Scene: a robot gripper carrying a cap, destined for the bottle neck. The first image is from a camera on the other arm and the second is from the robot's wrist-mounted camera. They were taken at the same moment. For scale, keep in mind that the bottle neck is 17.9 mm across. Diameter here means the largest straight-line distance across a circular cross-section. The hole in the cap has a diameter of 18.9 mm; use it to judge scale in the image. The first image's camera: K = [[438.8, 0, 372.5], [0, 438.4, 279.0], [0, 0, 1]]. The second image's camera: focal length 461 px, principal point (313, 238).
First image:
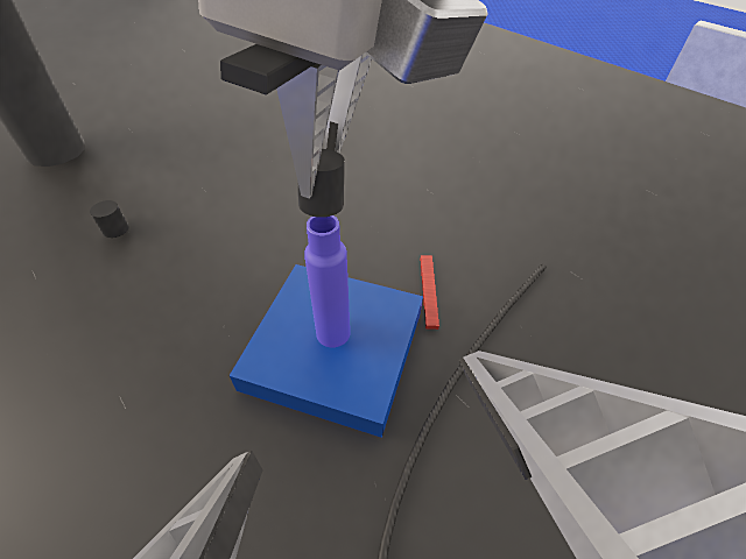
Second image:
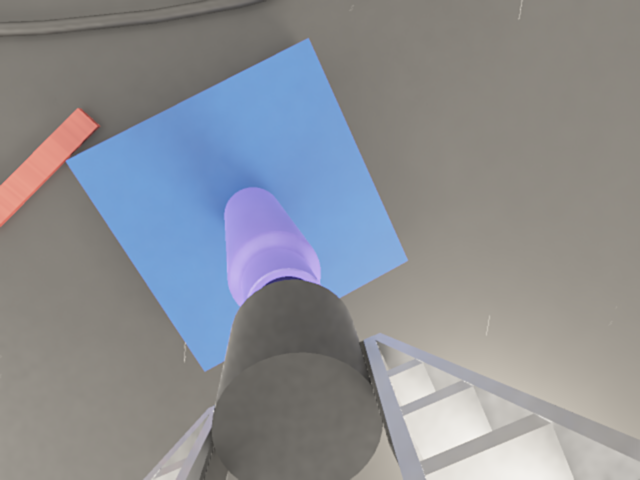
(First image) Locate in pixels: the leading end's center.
(321, 205)

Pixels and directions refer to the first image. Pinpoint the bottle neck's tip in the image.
(322, 223)

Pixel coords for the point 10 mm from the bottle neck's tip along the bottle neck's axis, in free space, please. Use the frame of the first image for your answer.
(321, 209)

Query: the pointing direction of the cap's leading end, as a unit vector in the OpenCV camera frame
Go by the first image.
[-0.07, 0.74, 0.67]

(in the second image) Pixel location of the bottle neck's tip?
(286, 308)

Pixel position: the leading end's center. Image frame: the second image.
(293, 336)

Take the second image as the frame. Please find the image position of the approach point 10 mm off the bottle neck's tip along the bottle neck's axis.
(293, 328)

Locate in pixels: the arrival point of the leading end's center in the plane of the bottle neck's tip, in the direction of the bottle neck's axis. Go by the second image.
(284, 311)

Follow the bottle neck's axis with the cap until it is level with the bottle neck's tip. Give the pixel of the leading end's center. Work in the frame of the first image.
(322, 222)

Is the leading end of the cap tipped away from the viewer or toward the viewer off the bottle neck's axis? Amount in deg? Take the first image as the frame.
toward, 6°

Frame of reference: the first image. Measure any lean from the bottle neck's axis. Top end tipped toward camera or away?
away

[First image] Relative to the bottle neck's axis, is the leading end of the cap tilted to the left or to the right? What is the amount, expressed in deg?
left, 4°

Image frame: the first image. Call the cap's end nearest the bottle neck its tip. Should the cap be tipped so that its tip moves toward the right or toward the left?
Its tip should move toward the right.

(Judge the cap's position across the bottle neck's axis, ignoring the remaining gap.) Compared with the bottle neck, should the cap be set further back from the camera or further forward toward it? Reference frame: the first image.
Further forward

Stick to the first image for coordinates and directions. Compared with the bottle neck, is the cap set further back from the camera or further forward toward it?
Further back

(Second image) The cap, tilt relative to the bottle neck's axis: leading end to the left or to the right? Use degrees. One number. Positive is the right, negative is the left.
+7
